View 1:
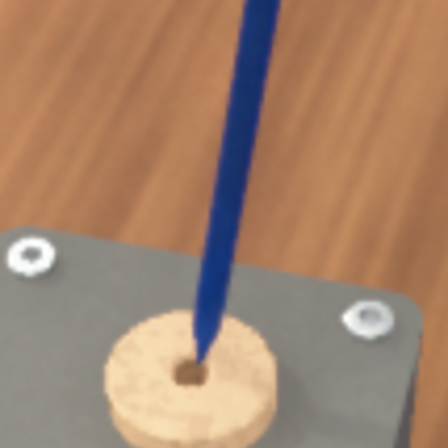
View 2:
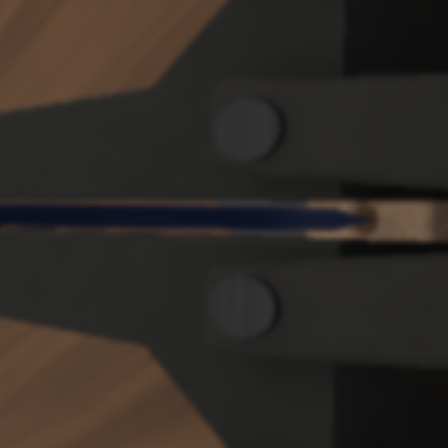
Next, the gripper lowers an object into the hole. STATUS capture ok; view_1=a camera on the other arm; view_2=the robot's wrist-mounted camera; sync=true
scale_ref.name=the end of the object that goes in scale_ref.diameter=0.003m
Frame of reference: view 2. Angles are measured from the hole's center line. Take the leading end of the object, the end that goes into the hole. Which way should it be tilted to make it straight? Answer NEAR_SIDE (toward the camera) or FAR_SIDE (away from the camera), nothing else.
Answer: NEAR_SIDE
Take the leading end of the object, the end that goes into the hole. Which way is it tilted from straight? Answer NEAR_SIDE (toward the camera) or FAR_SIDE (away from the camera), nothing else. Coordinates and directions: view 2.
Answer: FAR_SIDE
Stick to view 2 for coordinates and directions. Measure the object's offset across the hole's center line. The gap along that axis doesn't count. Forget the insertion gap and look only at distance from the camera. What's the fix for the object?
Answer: Move it away from the camera.
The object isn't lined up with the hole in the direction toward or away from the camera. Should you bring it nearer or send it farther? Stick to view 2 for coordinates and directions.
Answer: Farther
